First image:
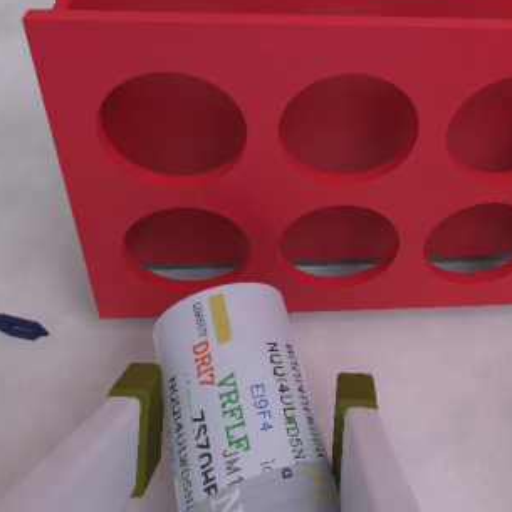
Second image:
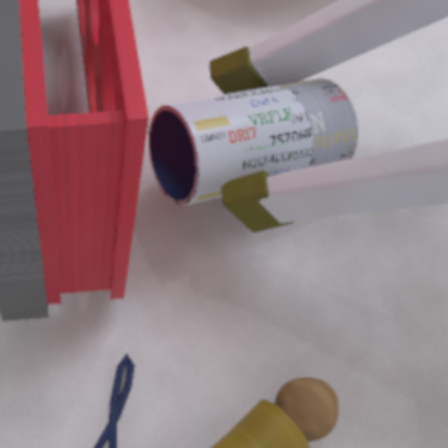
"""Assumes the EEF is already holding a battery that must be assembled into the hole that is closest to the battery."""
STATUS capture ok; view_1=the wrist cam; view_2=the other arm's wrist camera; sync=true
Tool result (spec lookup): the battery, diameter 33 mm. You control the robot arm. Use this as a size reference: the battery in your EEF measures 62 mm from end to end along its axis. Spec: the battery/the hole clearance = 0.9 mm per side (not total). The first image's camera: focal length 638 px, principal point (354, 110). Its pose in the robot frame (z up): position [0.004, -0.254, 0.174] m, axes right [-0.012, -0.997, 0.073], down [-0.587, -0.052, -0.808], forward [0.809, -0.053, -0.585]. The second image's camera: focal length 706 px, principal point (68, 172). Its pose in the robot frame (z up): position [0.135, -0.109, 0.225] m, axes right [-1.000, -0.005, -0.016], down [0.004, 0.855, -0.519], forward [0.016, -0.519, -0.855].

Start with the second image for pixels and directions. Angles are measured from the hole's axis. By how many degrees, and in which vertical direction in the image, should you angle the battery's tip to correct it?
6° up
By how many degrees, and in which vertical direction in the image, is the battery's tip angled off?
6° down
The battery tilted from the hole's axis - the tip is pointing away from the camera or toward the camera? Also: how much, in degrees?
toward, 18 deg
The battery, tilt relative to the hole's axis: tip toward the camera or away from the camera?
toward
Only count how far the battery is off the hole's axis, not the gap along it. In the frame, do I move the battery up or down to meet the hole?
down
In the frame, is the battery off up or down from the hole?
up
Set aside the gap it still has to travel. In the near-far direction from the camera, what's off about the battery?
It's too far from the camera.
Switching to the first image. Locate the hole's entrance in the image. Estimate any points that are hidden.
(187, 252)
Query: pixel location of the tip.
(219, 315)
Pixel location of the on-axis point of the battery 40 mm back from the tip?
(255, 483)
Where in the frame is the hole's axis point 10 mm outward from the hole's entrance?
(183, 281)
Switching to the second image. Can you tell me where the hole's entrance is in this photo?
(118, 181)
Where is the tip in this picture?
(171, 155)
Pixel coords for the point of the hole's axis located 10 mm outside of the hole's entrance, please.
(150, 178)
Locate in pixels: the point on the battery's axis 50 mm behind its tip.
(298, 130)
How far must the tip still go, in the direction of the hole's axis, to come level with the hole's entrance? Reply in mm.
18.5 mm
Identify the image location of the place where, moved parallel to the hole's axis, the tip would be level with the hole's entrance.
(114, 160)
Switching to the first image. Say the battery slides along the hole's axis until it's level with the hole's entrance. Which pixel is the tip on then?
(224, 259)
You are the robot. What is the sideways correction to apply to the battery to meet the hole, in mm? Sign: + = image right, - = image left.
-10.2 mm
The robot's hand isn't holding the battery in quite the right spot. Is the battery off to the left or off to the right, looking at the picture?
It's off to the right.
